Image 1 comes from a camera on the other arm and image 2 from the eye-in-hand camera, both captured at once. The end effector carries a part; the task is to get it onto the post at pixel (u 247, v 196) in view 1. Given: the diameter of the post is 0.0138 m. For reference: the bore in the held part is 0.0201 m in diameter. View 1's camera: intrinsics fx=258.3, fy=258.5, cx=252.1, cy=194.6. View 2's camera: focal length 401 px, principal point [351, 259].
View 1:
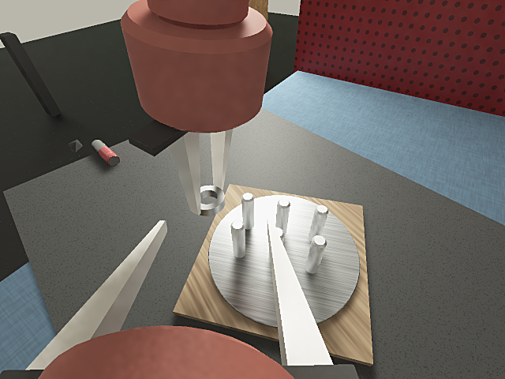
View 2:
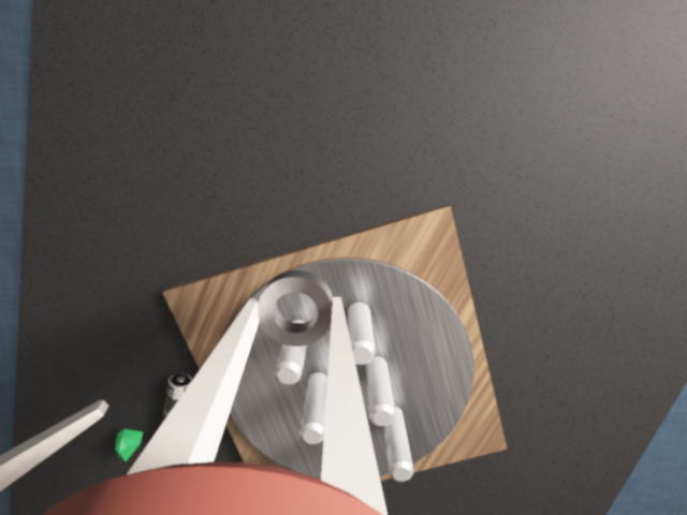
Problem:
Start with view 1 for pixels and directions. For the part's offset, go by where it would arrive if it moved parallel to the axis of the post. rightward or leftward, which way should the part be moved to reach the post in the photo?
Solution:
rightward
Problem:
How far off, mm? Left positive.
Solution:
41.2 mm
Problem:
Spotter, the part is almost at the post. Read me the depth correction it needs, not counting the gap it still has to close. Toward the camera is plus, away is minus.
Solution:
-5.6 mm
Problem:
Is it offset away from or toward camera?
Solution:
Toward
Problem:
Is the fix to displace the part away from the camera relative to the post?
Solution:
Yes
